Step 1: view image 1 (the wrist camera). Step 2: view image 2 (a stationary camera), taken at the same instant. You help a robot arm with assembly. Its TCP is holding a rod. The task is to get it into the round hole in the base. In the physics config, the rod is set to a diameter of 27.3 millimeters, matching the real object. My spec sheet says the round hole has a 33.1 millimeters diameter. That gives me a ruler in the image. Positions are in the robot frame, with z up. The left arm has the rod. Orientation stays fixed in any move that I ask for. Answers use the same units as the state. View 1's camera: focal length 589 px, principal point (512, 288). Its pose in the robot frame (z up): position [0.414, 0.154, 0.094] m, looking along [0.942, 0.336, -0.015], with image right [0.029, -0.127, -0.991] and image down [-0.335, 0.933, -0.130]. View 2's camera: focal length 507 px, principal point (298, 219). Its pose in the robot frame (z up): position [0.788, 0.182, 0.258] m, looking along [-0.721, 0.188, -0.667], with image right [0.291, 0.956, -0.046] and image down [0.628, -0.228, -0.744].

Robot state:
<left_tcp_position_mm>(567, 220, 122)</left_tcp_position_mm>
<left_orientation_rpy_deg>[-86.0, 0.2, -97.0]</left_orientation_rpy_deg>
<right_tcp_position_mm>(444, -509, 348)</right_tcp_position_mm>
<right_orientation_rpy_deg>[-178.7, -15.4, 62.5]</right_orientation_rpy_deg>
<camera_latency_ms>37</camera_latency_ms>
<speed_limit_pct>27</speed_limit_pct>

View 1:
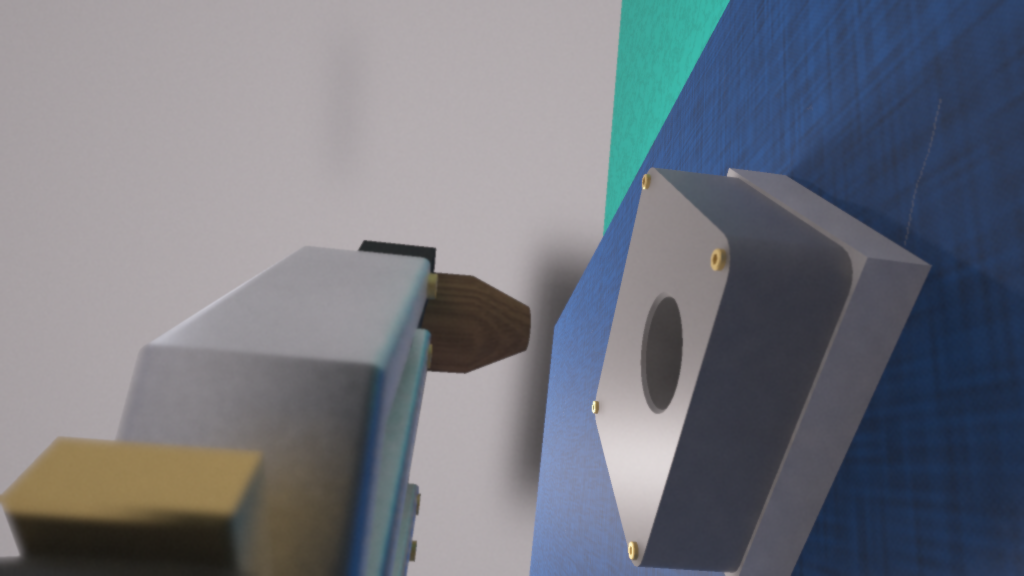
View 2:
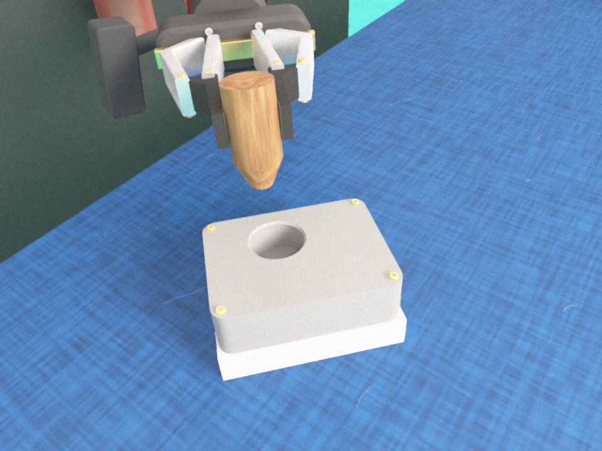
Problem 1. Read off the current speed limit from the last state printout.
27%
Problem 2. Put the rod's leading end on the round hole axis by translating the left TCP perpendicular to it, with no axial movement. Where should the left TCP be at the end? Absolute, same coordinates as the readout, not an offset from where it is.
(569, 224, 122)
